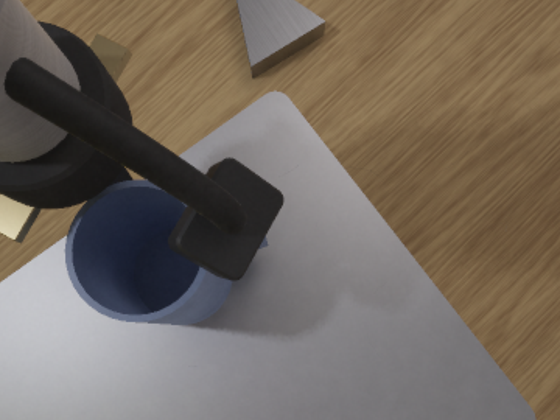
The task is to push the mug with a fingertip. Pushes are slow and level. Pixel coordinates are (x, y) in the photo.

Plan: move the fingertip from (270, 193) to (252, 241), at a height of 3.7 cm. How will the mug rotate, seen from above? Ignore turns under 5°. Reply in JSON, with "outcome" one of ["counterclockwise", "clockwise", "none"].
{"outcome": "clockwise"}
